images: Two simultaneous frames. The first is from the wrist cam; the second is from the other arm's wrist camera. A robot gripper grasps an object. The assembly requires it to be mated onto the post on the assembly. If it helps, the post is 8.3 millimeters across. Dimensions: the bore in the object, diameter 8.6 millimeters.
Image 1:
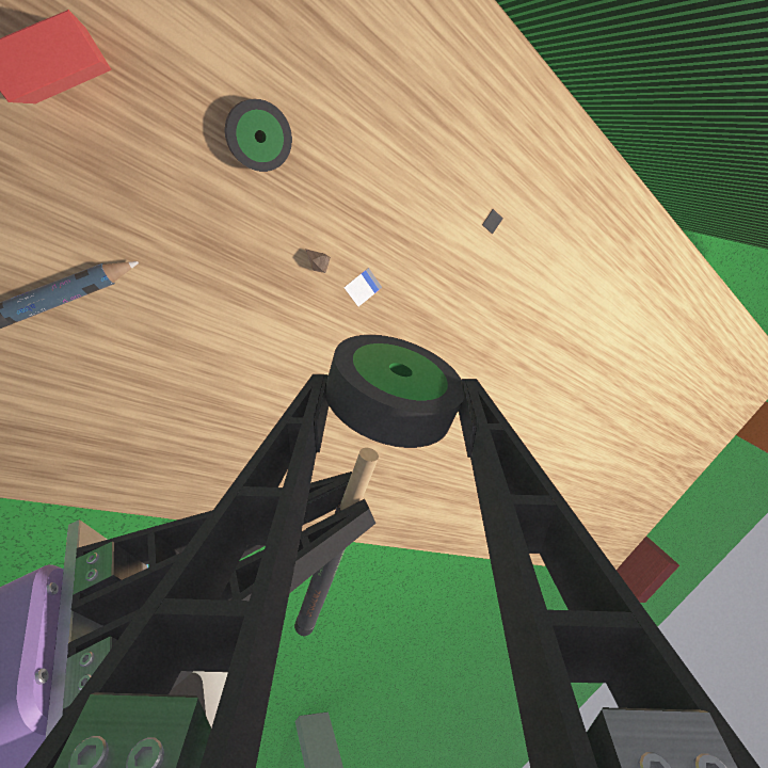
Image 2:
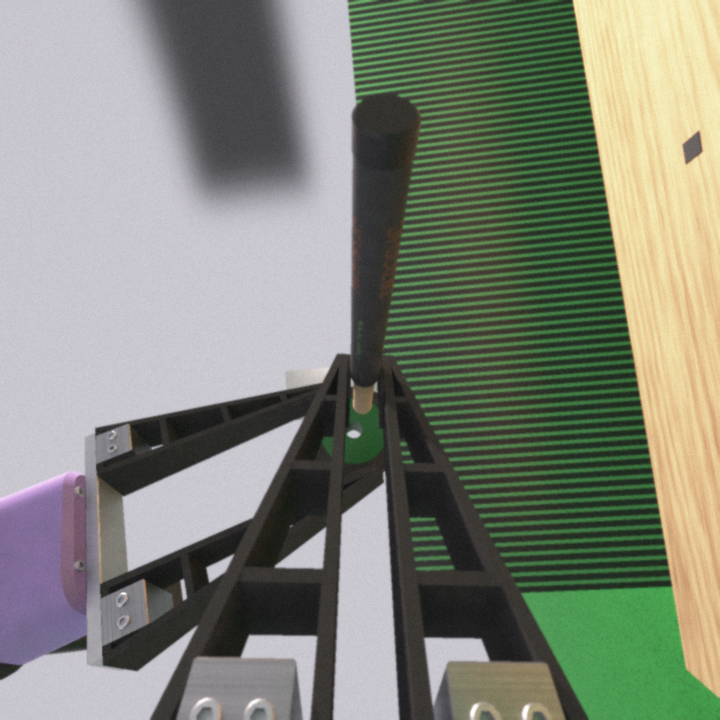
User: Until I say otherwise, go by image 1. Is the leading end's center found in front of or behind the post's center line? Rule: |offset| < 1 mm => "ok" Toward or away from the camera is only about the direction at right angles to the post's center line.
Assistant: in front
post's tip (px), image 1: [369, 454]
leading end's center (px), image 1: [388, 404]
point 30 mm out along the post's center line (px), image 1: [390, 397]
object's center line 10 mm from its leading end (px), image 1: [396, 382]
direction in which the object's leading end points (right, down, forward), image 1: [-0.29, 0.80, 0.52]
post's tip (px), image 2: [362, 405]
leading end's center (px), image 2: [353, 429]
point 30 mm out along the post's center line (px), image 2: [360, 425]
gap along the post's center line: 0.0296 m
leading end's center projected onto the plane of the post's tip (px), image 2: [354, 410]
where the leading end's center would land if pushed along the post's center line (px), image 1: [366, 460]
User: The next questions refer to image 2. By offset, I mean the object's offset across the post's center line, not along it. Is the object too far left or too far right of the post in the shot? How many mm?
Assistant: Left, 3.3 mm
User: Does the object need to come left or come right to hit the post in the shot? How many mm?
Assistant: Right, 3.3 mm
